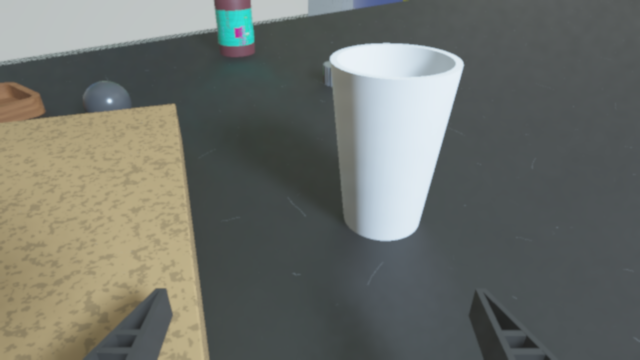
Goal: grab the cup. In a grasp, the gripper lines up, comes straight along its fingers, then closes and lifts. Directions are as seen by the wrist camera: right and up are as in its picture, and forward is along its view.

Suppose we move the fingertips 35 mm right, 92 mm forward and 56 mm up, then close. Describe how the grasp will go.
It's held firmly, and lifts cleanly.

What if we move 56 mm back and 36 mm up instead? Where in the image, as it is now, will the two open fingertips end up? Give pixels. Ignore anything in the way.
(77, 209) and (565, 210)

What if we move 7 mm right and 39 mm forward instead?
(216, 275) and (454, 276)
